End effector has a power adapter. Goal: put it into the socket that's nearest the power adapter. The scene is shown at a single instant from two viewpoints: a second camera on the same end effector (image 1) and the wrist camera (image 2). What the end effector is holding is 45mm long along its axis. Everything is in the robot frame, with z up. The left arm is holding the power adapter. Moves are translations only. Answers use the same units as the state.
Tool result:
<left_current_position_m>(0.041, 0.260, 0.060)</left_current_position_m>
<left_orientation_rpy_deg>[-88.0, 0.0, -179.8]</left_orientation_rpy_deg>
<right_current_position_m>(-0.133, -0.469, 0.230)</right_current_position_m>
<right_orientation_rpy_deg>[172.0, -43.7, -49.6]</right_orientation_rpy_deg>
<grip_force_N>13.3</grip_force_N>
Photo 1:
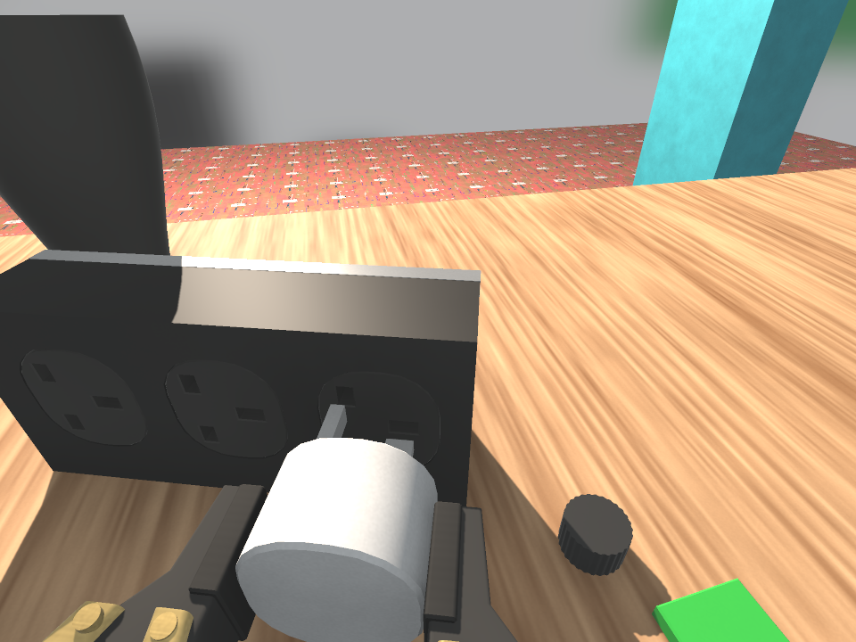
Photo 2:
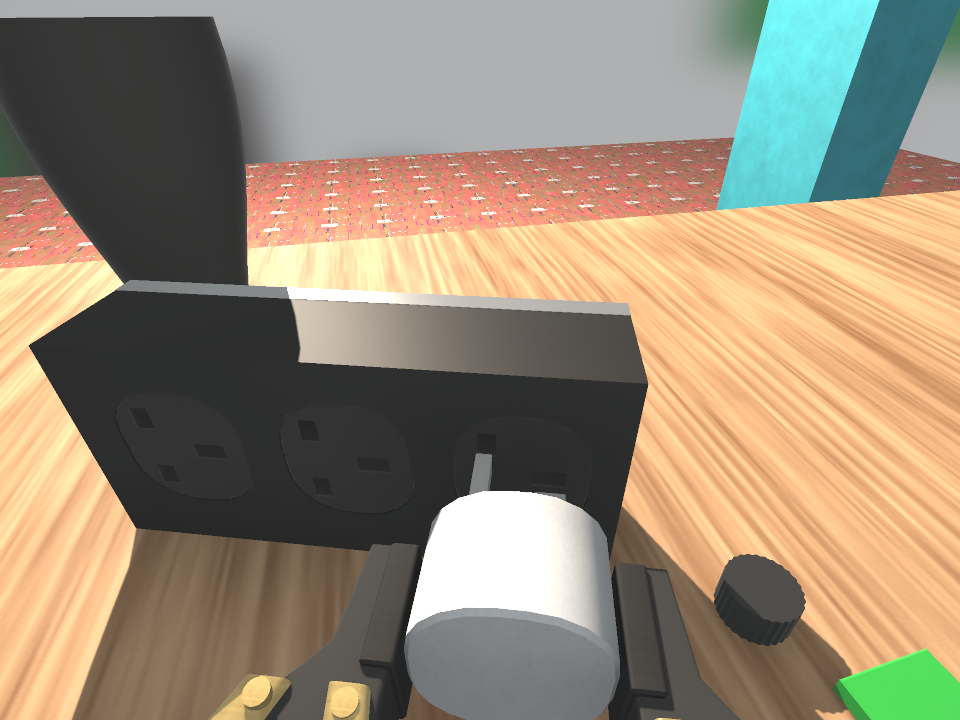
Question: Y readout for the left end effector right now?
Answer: 0.260
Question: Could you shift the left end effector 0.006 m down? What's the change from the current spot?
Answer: (0.000, 0.000, -0.006)
